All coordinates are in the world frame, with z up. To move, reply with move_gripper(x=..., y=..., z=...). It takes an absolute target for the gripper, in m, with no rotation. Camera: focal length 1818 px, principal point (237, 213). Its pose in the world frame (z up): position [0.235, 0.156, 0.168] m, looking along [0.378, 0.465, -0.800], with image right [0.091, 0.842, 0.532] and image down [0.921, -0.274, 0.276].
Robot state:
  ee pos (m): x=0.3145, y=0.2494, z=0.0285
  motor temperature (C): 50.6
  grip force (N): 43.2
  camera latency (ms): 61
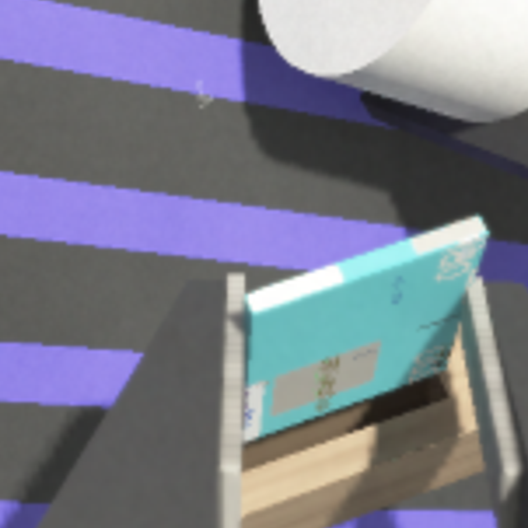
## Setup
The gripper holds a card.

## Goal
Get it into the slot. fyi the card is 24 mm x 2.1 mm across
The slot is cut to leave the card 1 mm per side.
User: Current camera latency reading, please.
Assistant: 61 ms

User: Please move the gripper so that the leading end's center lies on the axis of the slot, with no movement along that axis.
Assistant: move_gripper(x=0.3147, y=0.2491, z=0.0286)
